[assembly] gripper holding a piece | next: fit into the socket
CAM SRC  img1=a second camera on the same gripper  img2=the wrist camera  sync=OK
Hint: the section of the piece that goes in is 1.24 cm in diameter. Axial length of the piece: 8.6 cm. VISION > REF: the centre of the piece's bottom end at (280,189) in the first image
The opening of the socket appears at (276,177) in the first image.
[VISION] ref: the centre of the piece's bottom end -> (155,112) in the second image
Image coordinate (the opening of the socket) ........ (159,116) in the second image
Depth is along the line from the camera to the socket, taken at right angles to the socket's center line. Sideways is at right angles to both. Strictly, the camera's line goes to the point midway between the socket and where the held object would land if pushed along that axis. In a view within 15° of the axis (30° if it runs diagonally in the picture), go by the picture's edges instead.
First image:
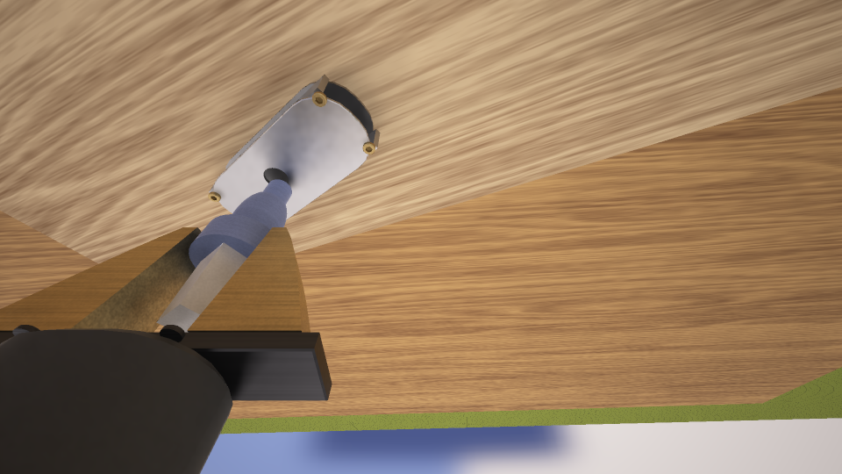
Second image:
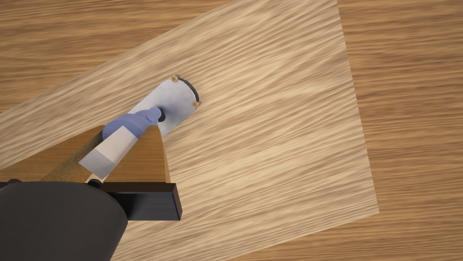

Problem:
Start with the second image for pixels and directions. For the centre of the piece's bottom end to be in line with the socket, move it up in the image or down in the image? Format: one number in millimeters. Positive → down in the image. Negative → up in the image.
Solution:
4.9
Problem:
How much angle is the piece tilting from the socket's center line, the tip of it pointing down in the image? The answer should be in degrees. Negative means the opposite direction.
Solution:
-7
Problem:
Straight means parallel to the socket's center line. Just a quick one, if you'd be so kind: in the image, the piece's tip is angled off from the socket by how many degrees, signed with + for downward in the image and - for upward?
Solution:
-7°
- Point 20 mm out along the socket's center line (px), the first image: (263,202)
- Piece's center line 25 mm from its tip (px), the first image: (262,216)
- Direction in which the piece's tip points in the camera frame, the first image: [0.01, -0.64, 0.77]
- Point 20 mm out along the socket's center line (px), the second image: (150,121)
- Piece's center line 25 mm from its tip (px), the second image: (144,122)
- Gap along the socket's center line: 3.8 mm
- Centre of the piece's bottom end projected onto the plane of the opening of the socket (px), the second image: (156,111)
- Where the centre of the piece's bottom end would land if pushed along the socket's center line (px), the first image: (282,184)
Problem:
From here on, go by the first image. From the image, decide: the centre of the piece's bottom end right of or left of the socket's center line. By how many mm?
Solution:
4.2 mm right
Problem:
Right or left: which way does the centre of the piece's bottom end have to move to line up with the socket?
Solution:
Left
